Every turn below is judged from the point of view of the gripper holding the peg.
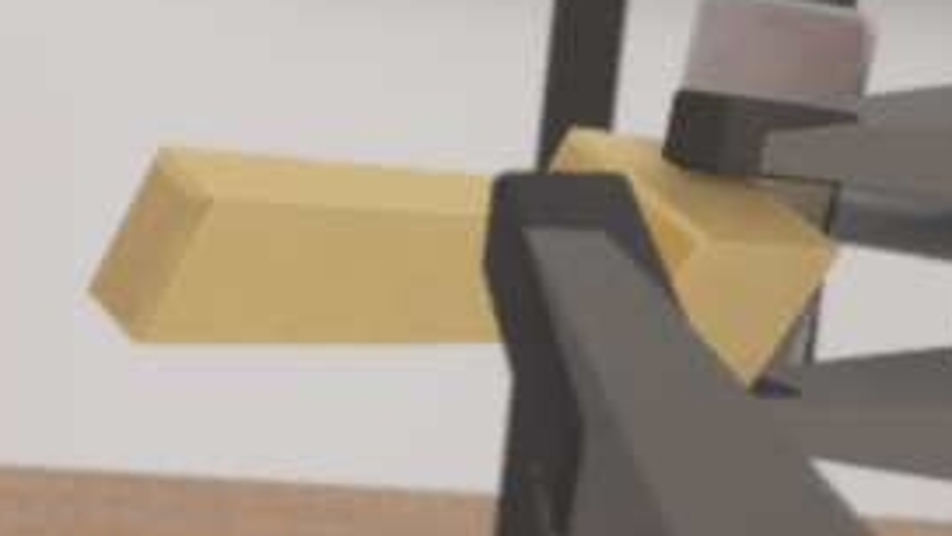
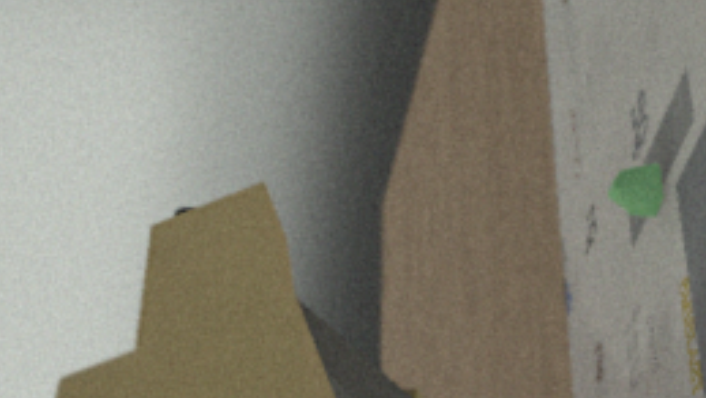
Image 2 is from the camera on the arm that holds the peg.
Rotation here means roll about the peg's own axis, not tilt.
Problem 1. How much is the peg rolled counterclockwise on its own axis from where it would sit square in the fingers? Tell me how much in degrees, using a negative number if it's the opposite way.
22
